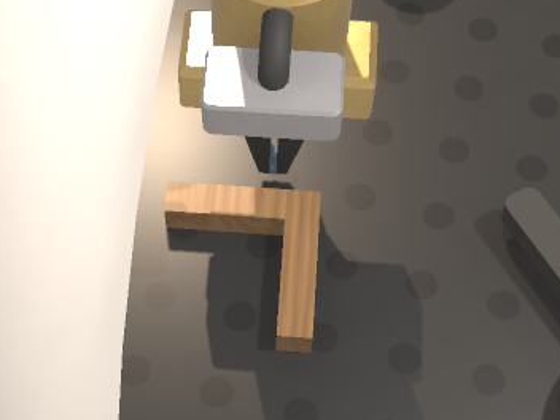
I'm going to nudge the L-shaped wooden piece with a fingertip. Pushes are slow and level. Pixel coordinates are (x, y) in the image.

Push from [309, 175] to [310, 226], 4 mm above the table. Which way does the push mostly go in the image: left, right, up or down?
down

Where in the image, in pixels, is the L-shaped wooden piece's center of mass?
[267, 243]

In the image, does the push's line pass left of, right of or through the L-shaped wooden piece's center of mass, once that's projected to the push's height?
Right of it

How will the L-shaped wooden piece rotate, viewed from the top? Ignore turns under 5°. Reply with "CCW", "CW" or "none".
CW
